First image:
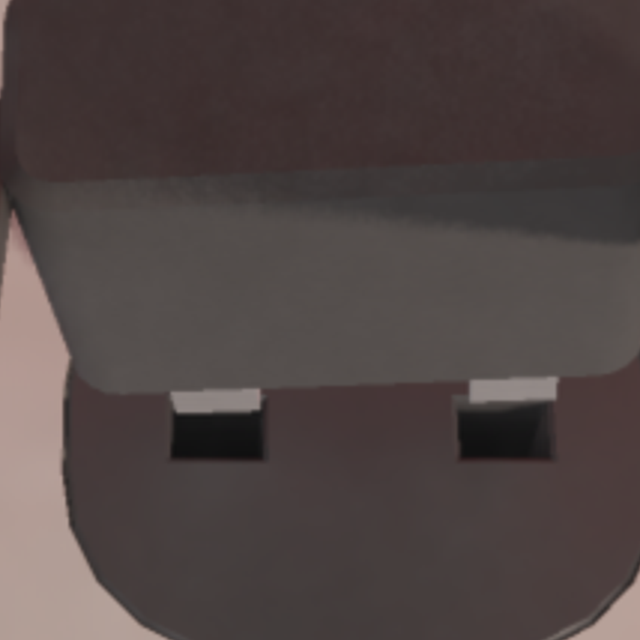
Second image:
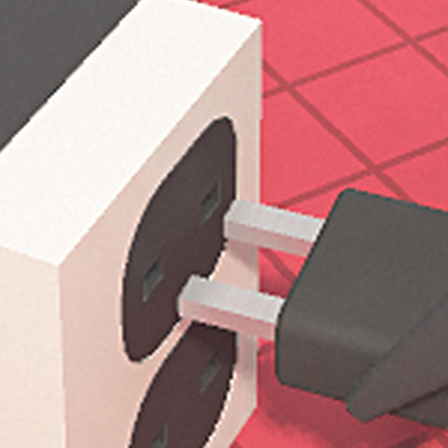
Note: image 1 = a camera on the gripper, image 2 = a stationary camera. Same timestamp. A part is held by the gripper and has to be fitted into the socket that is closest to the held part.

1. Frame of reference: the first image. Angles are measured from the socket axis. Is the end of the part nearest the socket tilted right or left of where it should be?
right
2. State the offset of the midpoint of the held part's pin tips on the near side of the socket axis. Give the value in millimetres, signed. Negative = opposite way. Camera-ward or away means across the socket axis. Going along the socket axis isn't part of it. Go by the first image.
-1.9
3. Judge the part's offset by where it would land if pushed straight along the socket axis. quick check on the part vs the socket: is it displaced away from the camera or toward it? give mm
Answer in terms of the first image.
away from the camera, 1.9 mm
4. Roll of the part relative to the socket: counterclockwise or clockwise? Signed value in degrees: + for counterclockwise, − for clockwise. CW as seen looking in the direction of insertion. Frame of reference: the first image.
0
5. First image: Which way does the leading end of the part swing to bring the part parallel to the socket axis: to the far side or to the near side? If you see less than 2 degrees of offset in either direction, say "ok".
ok
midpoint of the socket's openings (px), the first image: (360, 428)
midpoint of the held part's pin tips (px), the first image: (364, 383)
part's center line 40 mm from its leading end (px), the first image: (338, 137)
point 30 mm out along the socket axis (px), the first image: (390, 264)
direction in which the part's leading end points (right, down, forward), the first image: [0.10, 0.45, 0.89]
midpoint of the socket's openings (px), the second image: (183, 238)
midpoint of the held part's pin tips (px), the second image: (205, 254)
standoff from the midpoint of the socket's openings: 4.5 mm
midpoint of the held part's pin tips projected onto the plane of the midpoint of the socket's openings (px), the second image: (183, 247)
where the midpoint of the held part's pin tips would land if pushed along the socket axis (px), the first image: (360, 405)
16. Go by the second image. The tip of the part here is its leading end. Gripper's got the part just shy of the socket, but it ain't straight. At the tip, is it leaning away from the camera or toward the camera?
Toward
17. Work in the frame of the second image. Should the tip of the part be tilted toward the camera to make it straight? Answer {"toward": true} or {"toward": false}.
{"toward": false}
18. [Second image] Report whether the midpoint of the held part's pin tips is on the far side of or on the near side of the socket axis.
far side
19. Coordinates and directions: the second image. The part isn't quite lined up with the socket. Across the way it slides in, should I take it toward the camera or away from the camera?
toward
